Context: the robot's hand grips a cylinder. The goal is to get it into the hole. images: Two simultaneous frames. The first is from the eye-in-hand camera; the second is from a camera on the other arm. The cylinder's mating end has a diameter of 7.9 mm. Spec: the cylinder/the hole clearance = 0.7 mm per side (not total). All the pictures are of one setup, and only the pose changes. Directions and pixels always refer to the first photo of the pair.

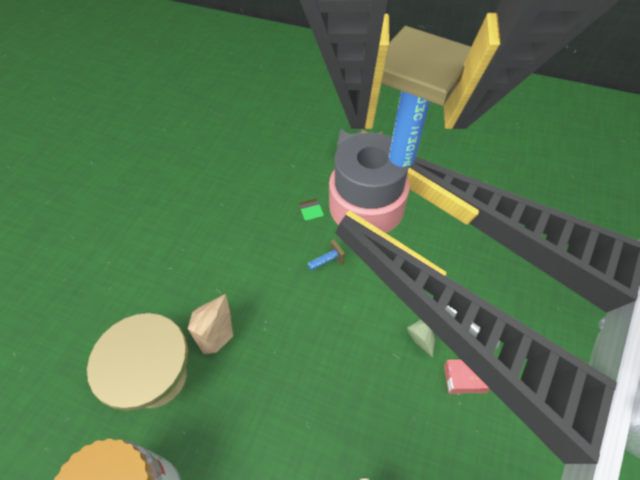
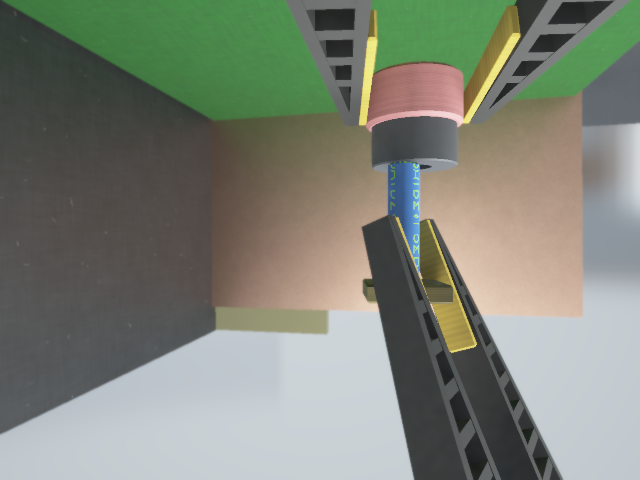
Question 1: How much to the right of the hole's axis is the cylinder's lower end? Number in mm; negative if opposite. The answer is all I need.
8.8
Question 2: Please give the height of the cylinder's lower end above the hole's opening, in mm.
0.2

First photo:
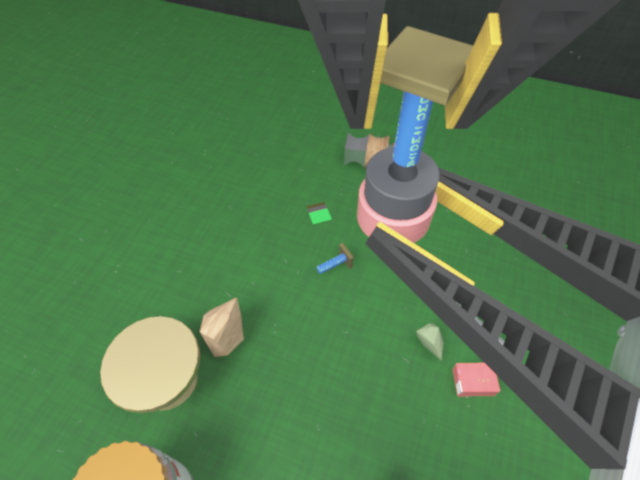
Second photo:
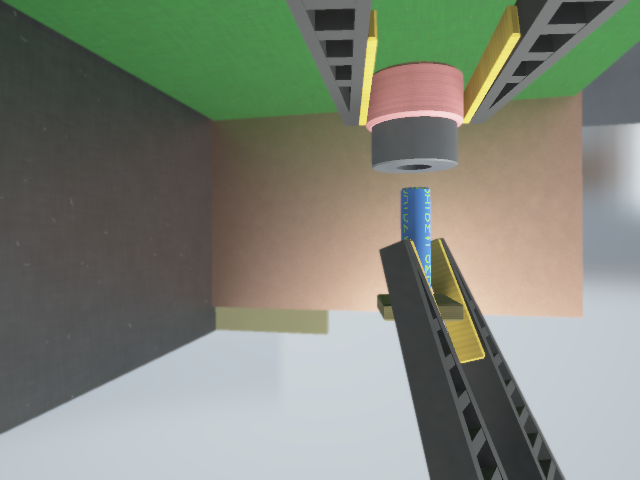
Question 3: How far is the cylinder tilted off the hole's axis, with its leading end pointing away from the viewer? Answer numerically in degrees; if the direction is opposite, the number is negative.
0
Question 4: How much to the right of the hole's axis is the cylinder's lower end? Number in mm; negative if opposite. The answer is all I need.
0.1
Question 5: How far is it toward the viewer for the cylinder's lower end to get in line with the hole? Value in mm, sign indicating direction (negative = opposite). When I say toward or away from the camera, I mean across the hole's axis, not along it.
-0.3
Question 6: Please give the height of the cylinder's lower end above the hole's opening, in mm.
5.6

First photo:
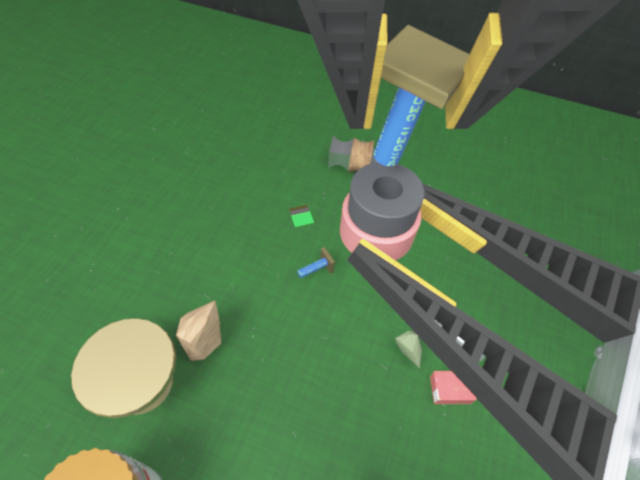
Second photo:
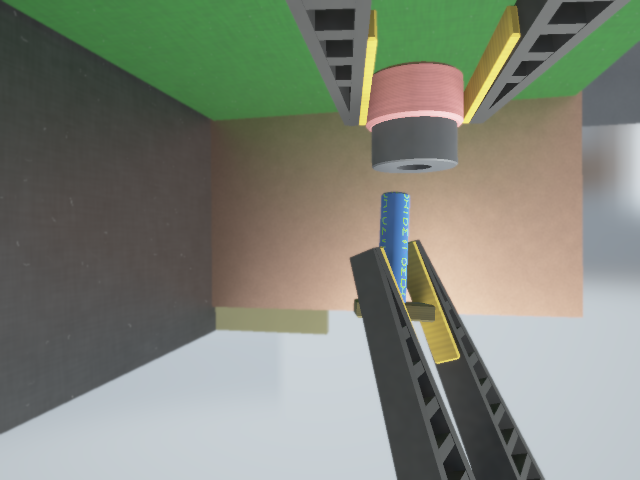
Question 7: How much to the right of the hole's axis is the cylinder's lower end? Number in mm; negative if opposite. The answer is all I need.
-2.6
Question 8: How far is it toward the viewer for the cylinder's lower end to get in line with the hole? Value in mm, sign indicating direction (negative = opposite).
5.5
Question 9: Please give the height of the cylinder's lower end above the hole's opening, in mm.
6.8

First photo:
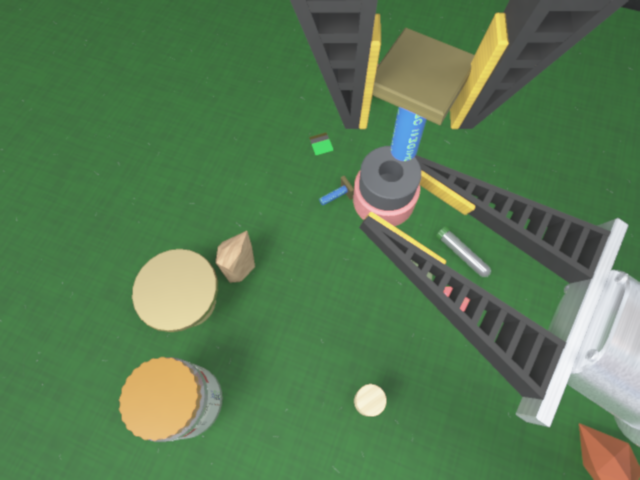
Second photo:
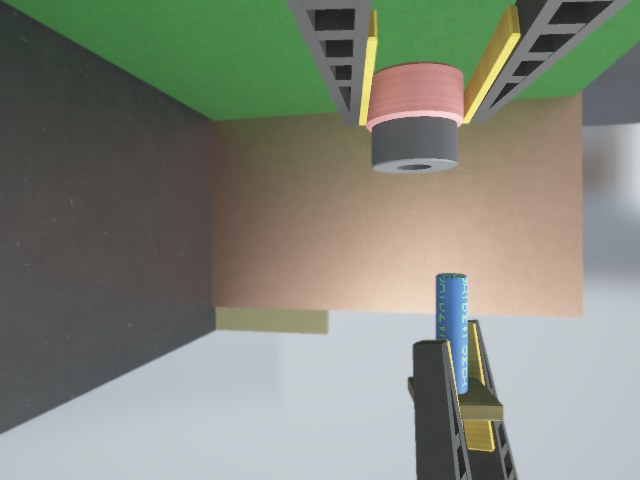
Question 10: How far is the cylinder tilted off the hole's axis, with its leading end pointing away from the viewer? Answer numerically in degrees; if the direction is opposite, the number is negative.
0
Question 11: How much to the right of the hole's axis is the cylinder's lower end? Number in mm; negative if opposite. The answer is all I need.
2.2
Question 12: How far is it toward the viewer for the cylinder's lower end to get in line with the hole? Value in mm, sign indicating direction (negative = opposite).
-9.5
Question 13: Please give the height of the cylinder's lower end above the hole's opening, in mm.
28.6

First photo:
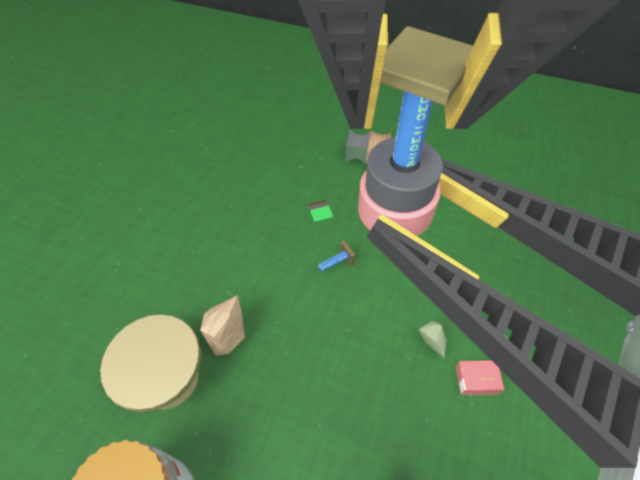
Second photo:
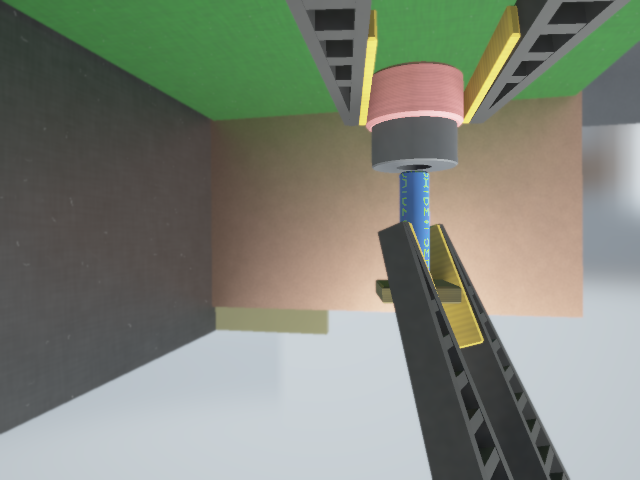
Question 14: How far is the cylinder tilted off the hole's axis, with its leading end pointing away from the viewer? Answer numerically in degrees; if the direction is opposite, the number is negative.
0
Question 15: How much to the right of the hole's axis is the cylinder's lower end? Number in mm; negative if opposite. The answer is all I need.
0.0
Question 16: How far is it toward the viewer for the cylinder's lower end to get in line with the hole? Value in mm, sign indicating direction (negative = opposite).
0.0
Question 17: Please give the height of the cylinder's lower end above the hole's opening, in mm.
1.3

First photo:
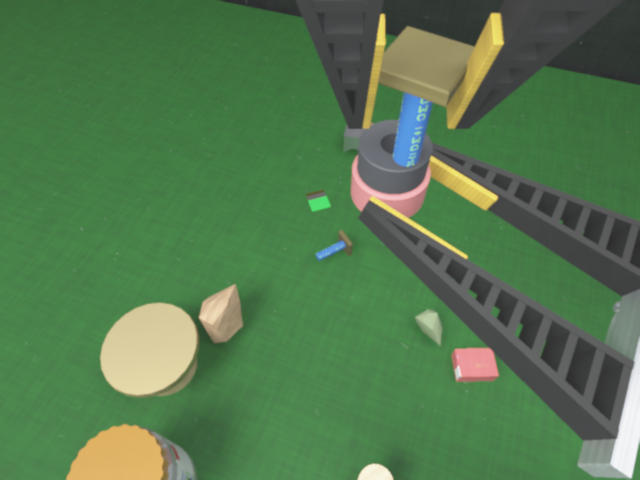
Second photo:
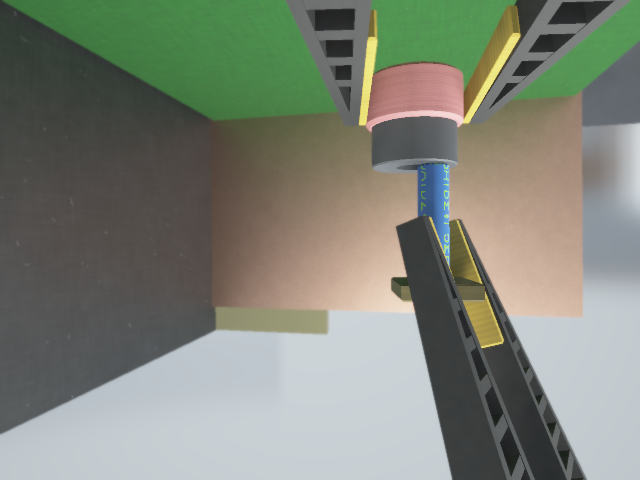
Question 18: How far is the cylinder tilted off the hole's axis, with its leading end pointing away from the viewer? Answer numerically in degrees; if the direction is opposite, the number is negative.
0
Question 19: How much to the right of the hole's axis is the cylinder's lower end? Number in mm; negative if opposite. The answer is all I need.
3.8
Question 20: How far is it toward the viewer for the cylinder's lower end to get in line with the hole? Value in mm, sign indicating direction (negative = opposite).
-5.4
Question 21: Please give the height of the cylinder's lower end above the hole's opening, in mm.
0.1
